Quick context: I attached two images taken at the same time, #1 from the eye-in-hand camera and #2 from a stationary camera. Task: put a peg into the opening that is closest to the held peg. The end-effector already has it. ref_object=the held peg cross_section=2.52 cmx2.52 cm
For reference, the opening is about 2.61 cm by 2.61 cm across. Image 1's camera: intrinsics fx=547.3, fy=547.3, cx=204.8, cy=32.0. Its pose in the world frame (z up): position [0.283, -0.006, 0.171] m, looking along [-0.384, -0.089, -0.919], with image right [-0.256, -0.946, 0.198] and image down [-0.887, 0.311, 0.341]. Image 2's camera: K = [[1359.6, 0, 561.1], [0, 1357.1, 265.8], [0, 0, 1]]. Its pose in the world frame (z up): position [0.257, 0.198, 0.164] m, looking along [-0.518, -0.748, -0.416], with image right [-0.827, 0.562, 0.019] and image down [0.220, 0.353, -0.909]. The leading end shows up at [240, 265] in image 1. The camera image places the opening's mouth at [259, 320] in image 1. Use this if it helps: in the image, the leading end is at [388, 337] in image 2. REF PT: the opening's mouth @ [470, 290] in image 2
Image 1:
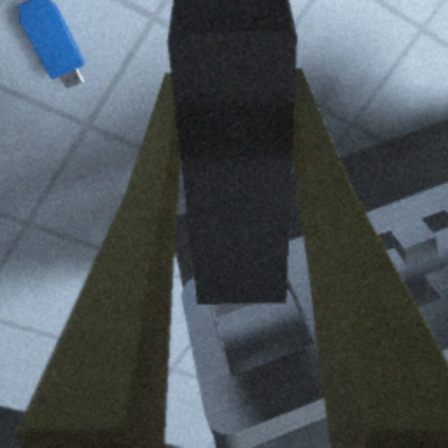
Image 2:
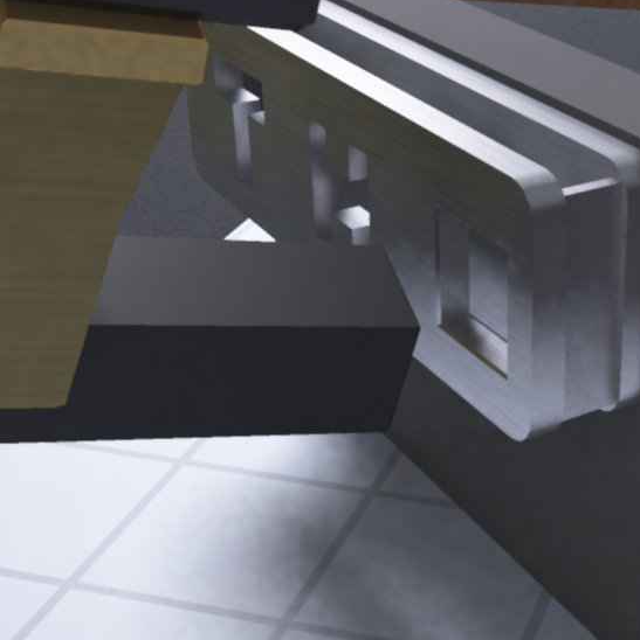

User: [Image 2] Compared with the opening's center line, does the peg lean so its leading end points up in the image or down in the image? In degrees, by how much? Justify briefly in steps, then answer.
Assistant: Leading end at [388, 337]
50 mm back along its center line: [114, 336]
If it were straight, that would be at [126, 410]
The difference has a component of 74.1 px up in the image
At about 5.81 px/mm, that's 74.1 / 5.81 = 12.8 mm
Its rear end leans asin(12.8 / 50) = 15° that way, so its leading end points down in the image
Answer: 15 deg down
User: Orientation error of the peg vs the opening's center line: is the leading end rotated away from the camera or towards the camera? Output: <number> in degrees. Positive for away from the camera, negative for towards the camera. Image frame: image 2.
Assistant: -2
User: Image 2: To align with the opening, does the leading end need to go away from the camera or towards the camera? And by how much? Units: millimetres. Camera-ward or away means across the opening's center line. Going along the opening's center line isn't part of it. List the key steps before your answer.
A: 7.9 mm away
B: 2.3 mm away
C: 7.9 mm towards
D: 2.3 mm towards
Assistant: Image 2: leading end at [388, 337], opening at [470, 290]
Image 1: leading end at [240, 265], opening at [259, 320]
Let g be the gap along the axis, d the offset away from image 2's camera, and s the offset downward in image 2
s ≈ 4.7 mm
In image 2 it looks 17.3 mm out along the axis: 0.89 g + 0.46 d = 17.3
In image 1 it looks -0.5 mm across the axis (right is positive): 0.86 d - 0.52 s = -0.5
Solving: g = 18.3 mm, d = 2.3 mm
Answer: D
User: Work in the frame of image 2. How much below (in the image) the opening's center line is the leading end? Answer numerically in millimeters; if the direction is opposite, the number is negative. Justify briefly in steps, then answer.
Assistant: Leading end at [388, 337], opening at [470, 290]
Gap along the axis ≈ 18.3 mm
Pushed straight in, it lands at [471, 315]
Its miss has a component of 23.9 px down in the image
Scale that way ≈ 5.09 px/mm
Offset = 23.9 / 5.09 = 4.7 mm
Answer: 4.7
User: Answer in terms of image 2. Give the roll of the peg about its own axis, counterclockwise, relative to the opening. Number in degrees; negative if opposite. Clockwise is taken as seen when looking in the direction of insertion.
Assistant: -15
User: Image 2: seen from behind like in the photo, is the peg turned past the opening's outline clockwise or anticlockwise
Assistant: clockwise
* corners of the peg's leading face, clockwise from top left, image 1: [202, 233], [275, 231], [282, 302], [200, 303]
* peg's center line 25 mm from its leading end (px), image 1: [238, 211]
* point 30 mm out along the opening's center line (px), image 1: [236, 248]
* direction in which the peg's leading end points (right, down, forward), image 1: [0.06, 0.84, 0.54]
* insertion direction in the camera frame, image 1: [0.26, 0.89, 0.38]
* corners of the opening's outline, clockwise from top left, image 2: [435, 207], [505, 252], [505, 376], [438, 324]
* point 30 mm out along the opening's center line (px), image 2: [329, 327]
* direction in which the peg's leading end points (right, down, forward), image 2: [0.88, 0.03, 0.47]
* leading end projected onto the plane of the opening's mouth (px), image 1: [253, 307]
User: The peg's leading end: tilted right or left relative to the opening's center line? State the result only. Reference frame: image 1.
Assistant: left
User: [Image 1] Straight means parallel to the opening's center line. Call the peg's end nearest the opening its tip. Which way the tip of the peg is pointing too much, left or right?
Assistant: It points too much to the left.
